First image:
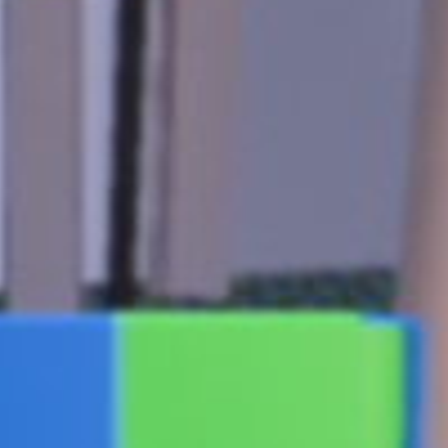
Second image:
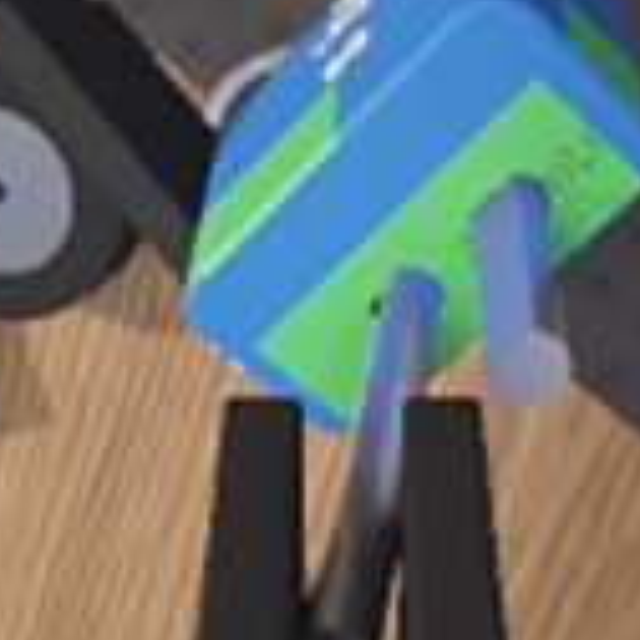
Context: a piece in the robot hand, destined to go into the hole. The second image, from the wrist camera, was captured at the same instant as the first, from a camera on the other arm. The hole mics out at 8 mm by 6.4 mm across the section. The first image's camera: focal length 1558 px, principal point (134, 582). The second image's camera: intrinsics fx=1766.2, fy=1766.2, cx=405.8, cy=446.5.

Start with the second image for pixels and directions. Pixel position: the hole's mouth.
(407, 301)
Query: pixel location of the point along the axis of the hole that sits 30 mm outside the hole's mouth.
(407, 460)
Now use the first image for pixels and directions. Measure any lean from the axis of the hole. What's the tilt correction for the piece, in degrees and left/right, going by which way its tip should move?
1.8° right
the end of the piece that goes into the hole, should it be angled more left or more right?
right
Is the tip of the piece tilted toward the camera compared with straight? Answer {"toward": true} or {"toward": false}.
{"toward": false}
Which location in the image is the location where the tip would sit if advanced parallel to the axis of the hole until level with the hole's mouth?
(187, 327)
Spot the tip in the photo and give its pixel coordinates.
(187, 296)
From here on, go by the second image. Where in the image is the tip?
(406, 299)
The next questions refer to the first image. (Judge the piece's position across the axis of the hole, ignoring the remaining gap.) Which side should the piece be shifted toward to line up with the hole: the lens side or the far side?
the far side
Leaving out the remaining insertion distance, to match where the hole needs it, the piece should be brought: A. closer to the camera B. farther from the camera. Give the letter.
B
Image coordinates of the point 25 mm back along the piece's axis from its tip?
(196, 12)
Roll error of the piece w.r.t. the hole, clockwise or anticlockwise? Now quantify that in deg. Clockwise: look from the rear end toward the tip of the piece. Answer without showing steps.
Anticlockwise, 26.2 deg
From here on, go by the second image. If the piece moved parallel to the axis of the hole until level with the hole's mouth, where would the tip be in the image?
(406, 285)
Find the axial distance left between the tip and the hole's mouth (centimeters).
0.3 cm
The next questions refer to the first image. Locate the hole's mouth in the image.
(200, 328)
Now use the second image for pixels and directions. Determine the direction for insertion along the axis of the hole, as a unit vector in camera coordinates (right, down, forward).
[0.00, -0.54, 0.84]
